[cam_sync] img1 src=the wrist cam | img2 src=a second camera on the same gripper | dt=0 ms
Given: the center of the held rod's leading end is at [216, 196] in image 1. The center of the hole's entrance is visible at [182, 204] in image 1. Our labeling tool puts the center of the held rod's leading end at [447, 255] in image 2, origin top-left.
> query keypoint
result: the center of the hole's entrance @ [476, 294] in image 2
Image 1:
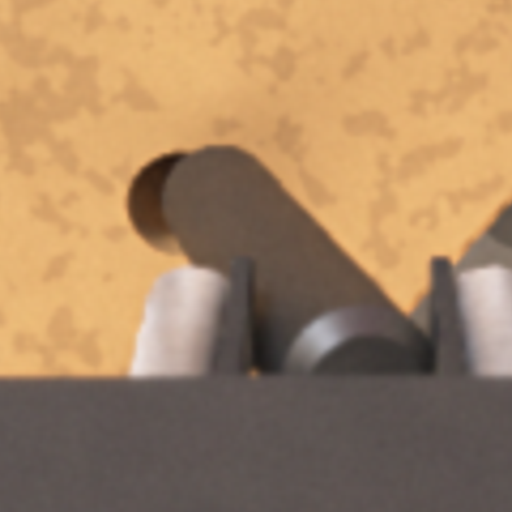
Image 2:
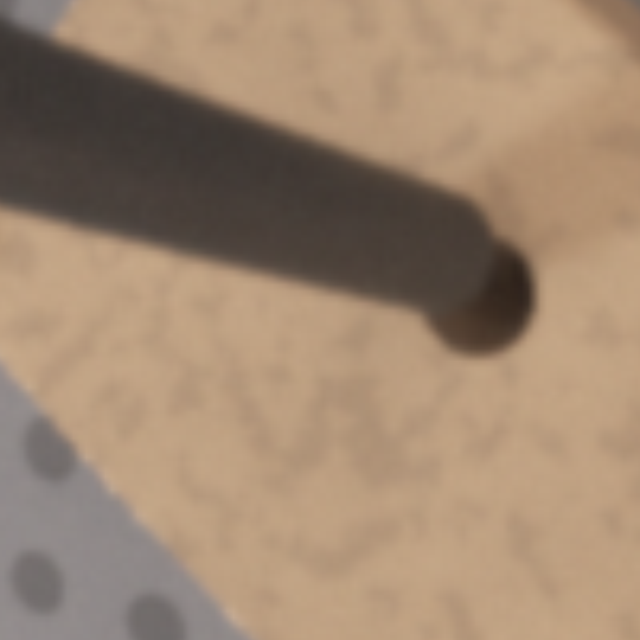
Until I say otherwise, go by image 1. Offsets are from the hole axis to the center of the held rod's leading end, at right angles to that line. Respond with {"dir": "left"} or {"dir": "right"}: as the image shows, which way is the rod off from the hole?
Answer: {"dir": "right"}
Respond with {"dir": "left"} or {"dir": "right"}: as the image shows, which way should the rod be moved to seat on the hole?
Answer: {"dir": "left"}
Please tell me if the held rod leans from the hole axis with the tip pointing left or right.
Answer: left
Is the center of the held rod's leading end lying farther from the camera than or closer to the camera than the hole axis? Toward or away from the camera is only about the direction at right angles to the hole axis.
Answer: closer
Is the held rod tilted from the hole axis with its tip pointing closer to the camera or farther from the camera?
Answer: farther
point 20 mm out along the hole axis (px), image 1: [163, 297]
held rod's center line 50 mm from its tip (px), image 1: [325, 342]
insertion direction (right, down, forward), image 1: [0.00, -0.24, 0.97]
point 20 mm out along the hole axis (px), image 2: [376, 318]
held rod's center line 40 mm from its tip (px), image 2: [96, 146]
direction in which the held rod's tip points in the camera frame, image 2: [0.57, 0.28, 0.78]
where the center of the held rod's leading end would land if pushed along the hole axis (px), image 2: [457, 253]
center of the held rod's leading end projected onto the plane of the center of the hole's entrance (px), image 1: [217, 187]
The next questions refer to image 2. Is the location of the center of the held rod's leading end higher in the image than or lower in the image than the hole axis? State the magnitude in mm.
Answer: higher, 3.6 mm
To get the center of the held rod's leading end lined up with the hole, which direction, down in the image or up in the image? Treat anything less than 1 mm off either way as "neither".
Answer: down
